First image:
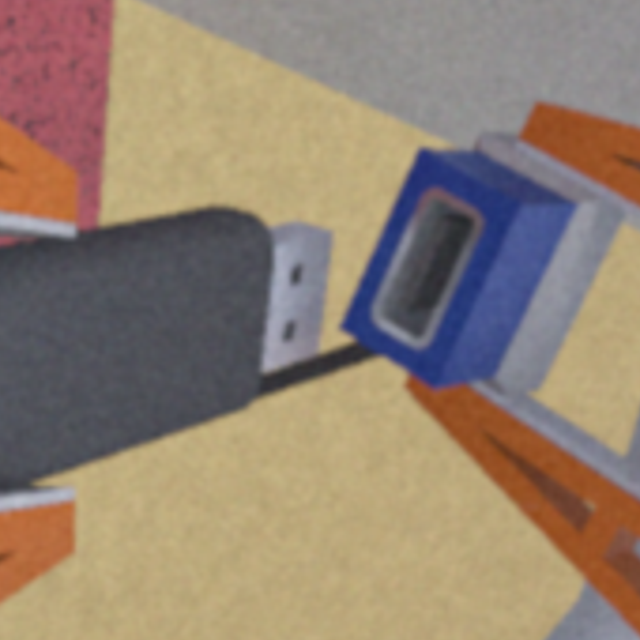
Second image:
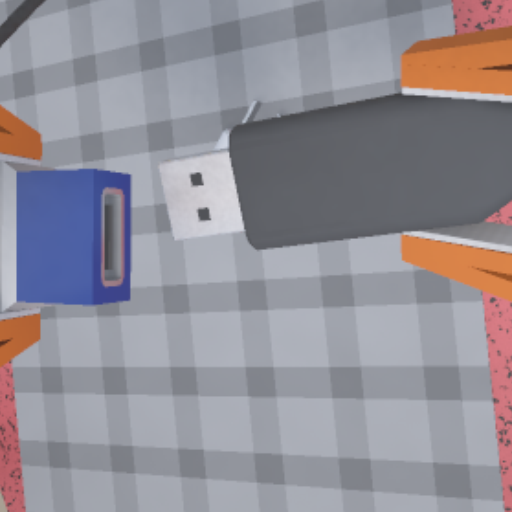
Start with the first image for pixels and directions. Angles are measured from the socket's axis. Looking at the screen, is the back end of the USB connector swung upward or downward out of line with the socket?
downward

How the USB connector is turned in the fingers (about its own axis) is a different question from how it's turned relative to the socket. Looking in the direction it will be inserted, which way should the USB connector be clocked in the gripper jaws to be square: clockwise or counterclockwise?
Counterclockwise

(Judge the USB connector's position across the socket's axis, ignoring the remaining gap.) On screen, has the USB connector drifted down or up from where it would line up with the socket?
Down

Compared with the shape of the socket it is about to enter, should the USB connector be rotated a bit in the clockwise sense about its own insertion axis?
Yes

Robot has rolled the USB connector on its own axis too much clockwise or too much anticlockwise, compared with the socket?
anticlockwise

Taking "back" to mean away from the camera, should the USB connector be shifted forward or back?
forward

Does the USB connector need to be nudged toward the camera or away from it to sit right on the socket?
Toward it

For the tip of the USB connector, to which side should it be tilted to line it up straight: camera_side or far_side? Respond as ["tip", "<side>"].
["tip", "far_side"]

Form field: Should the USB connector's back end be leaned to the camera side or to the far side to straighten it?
The back end should be leaned 4° to the camera side.

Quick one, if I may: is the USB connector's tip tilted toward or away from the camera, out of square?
Toward
